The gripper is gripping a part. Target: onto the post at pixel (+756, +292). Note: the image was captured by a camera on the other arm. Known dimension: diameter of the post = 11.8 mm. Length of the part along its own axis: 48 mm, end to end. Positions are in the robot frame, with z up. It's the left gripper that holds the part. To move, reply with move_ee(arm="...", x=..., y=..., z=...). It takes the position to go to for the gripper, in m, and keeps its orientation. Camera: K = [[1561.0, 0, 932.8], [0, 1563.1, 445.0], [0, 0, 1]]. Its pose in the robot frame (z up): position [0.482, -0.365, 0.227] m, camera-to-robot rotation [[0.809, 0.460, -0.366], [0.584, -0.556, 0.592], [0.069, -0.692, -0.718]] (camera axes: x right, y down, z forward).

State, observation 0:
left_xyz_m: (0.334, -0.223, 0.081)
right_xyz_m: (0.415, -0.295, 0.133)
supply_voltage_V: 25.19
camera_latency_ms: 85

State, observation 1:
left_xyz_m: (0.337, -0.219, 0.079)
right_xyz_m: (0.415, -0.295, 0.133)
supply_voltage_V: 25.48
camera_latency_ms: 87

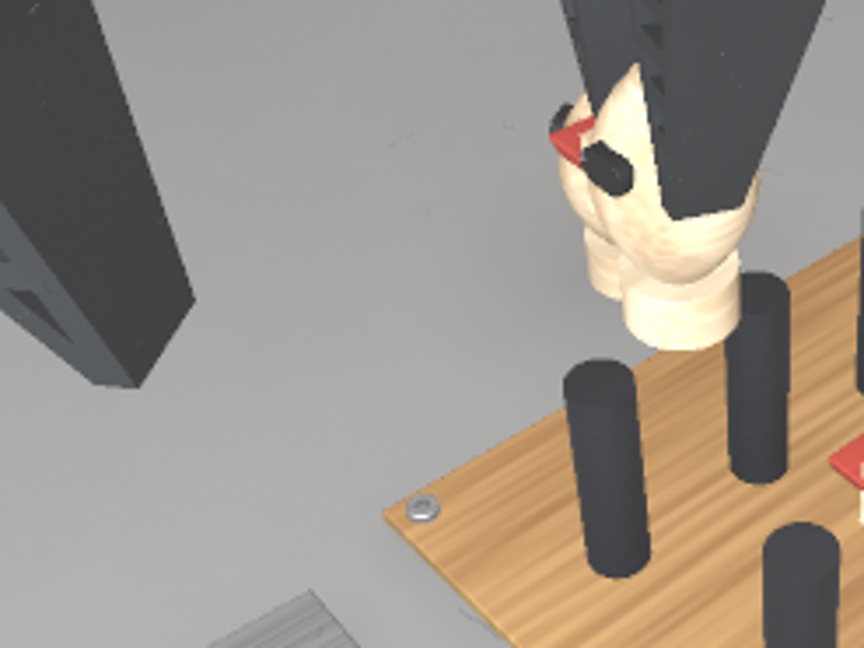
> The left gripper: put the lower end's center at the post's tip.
move_ee(arm="left", x=0.343, y=-0.207, z=0.079)
